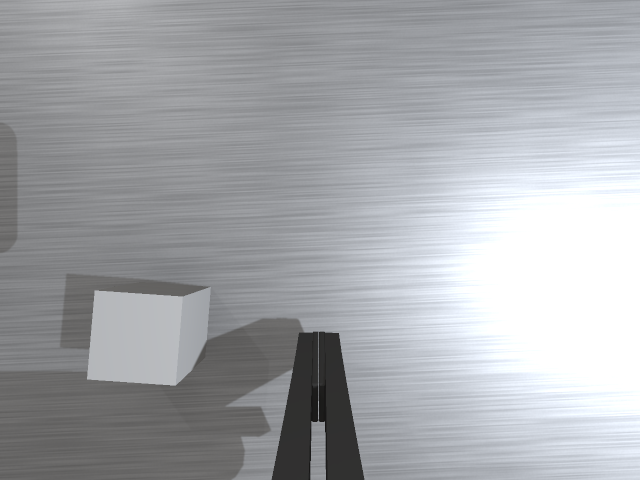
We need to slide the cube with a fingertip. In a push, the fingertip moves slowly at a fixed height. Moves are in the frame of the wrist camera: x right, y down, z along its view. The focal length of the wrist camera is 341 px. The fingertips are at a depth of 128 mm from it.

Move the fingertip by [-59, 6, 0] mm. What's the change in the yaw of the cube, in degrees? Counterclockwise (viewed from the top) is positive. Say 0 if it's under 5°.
-40
